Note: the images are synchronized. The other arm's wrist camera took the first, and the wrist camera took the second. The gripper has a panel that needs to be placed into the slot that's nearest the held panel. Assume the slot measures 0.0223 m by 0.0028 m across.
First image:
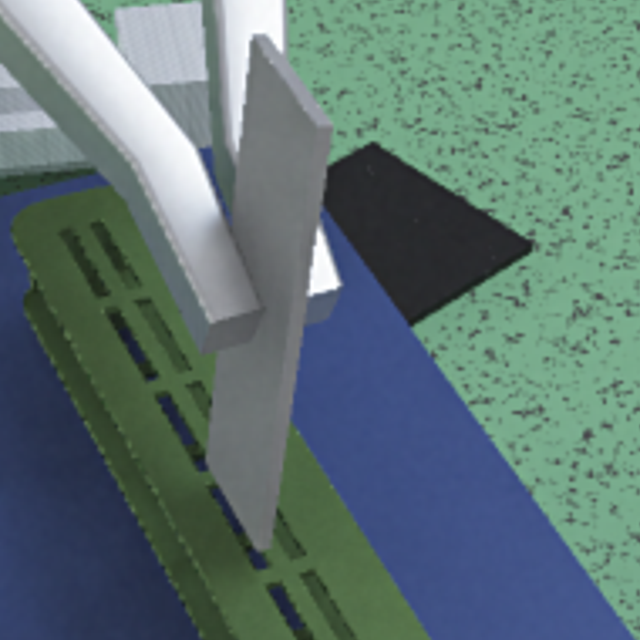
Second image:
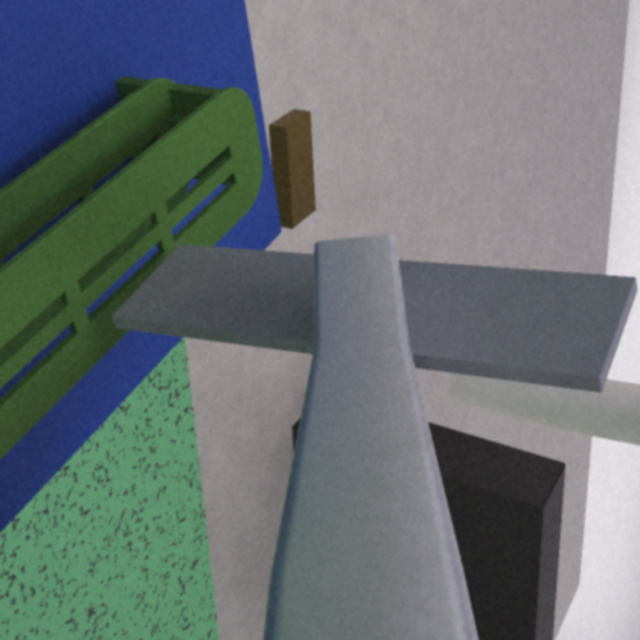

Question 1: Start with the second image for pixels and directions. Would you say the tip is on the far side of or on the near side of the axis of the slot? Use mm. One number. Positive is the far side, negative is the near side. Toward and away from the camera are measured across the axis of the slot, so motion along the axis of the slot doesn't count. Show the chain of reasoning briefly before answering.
The second image: tip at (148, 284), slot at (127, 279)
The first image: tip at (237, 505), slot at (238, 524)
Let g be the gap along the axis, d the offset away from the second image's camera, and s the offset downward in the second image
s ≈ -0.1 mm
In the second image it looks 3.8 mm out along the axis: 0.8 g + 0.6 d = 3.8
In the first image it looks 3.2 mm out along the axis: 0.71 g - 0.65 d + 0.29 s = 3.2
Solving: g = 4.7 mm, d = 0.1 mm
So: 0.1
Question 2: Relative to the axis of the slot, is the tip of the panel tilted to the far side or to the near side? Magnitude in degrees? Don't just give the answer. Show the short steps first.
If it were straight, the panel would be seen about 55° from end-on
It's seen about 52° from end-on
Its tail end leans 55 - 52 = 3° to the near side, so its tip points to the far side
So: 3 degrees to the far side
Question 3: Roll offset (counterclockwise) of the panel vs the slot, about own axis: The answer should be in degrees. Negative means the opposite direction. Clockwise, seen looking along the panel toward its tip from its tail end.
1
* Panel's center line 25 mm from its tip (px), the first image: (251, 391)
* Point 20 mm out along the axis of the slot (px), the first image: (232, 436)
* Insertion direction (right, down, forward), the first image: [-0.05, 0.61, 0.79]
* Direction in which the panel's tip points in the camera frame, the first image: [-0.19, 0.61, 0.77]
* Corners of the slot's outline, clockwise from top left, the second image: (86, 309), (161, 239), (164, 252), (90, 322)
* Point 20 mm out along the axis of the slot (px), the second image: (219, 303)
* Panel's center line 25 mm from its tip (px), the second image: (268, 296)
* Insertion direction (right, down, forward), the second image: [-0.84, -0.17, 0.52]
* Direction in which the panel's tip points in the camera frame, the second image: [-0.84, -0.04, 0.55]
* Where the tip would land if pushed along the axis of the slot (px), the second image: (127, 279)
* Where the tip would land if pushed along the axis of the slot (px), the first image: (238, 525)
